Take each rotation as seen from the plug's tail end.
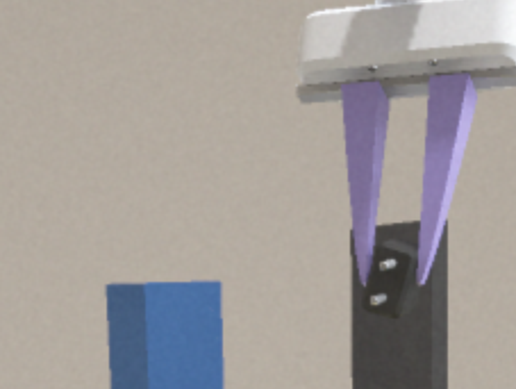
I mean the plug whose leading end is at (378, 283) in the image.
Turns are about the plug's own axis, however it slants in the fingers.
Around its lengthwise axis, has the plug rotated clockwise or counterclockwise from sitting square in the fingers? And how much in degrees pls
Counterclockwise, 18°

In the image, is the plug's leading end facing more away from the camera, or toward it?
Toward

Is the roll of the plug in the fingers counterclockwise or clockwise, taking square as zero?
Counterclockwise
